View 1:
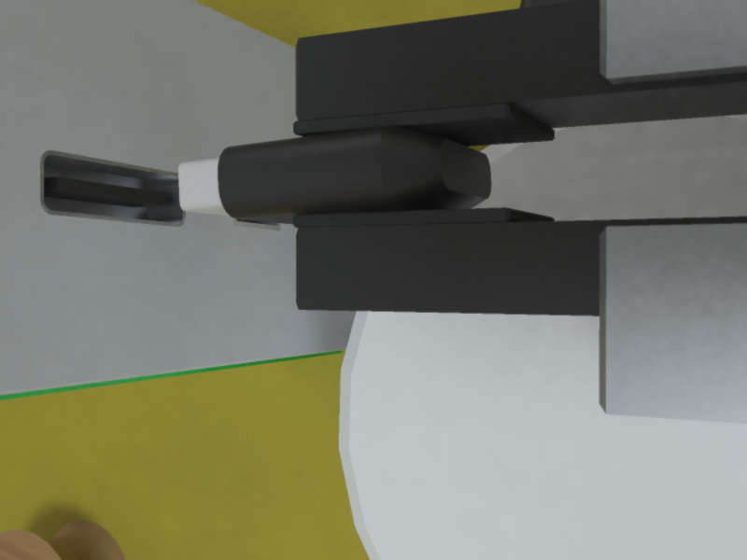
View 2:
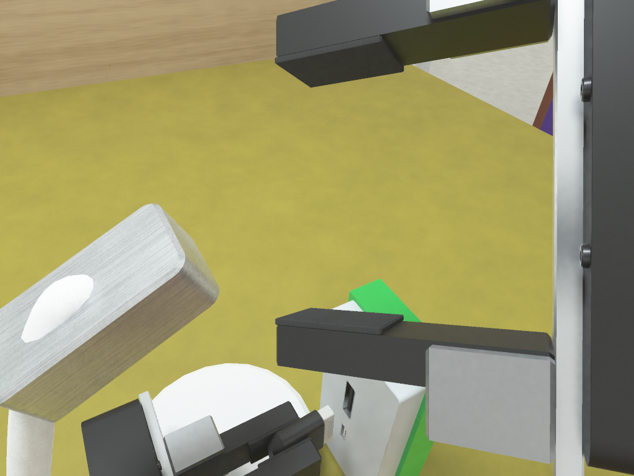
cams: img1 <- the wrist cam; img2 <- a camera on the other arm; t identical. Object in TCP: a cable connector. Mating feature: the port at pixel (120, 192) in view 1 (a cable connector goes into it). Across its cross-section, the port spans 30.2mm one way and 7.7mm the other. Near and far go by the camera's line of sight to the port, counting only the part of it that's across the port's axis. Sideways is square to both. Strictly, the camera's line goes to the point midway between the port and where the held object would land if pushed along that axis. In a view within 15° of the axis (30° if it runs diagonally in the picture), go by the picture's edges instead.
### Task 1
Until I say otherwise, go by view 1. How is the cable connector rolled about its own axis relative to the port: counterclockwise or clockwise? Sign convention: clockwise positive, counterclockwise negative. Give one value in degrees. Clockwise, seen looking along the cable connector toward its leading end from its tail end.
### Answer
-0.9
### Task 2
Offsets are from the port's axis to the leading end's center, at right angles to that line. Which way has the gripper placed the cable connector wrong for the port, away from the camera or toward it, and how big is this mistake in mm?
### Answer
Away from the camera, 13.6 mm.
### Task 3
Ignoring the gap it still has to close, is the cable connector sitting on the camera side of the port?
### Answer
No
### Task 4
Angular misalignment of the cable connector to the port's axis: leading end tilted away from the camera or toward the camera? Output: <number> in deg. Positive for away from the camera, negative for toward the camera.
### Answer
-1.1
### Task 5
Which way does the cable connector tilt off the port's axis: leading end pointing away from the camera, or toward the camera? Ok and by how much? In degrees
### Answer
Toward, 1.1 degrees
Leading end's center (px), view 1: [235, 194]
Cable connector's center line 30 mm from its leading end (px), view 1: [409, 176]
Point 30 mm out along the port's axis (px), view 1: [290, 180]
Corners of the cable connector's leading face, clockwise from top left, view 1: [176, 161], [282, 180], [284, 221], [178, 210]
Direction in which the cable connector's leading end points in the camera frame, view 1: [-0.90, 0.05, 0.43]
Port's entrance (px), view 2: [348, 400]
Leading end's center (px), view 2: [330, 422]
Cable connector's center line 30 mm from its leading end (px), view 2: [285, 449]
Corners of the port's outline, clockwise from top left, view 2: [347, 380], [354, 391], [349, 419], [342, 408]
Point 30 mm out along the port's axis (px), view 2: [302, 424]
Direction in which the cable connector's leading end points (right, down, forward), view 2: [0.84, -0.33, 0.42]
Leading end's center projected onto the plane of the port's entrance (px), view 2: [346, 413]
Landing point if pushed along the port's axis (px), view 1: [177, 197]
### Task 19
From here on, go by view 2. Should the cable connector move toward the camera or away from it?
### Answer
toward
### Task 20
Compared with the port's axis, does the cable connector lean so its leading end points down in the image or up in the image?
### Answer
Up
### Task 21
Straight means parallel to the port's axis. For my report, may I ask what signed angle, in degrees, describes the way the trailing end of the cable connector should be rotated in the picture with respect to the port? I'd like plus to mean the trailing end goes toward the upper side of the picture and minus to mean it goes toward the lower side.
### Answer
+2.3°
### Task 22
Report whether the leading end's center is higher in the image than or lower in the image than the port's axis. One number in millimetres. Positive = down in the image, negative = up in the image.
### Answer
5.7
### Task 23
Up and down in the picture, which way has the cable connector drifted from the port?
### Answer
Down
